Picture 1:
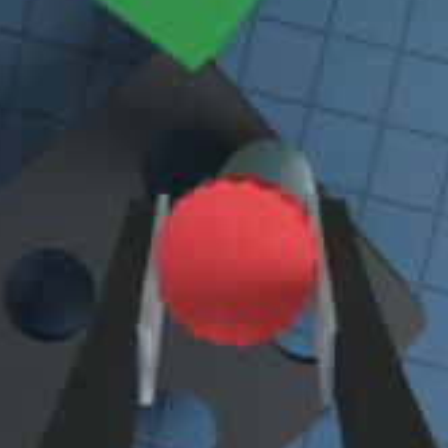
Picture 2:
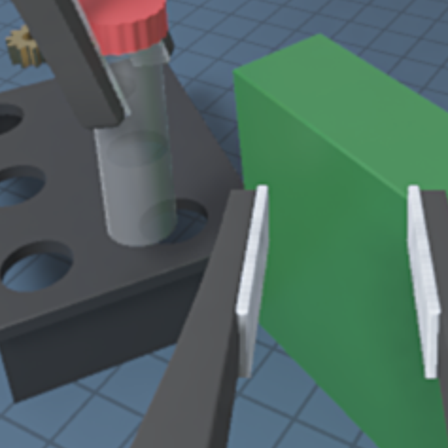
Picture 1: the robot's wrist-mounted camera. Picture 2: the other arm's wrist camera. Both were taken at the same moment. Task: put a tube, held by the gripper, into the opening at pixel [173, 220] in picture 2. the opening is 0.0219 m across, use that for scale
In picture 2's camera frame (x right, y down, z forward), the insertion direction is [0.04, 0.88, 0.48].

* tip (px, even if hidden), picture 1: (268, 185)
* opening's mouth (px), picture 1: (188, 174)
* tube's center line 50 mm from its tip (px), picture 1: (247, 232)
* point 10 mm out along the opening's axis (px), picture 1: (184, 182)
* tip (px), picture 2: (142, 226)
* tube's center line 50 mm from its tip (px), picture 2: (126, 78)
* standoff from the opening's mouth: 13.1 mm
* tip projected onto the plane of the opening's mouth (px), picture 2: (148, 260)
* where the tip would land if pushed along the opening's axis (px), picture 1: (269, 175)
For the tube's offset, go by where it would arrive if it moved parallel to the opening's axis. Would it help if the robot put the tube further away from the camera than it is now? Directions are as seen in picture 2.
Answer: Yes
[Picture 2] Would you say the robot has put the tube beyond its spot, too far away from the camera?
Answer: No
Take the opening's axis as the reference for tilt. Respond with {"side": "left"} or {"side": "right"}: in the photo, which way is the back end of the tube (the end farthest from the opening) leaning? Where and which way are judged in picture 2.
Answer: {"side": "right"}
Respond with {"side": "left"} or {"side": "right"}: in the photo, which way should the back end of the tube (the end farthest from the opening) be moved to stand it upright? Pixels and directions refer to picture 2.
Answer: {"side": "left"}
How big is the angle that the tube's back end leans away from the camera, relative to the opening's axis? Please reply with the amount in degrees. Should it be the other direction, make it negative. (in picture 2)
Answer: 2.5
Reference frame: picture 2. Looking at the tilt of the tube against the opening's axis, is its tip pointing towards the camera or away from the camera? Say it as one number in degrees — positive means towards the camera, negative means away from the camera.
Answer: 2.5
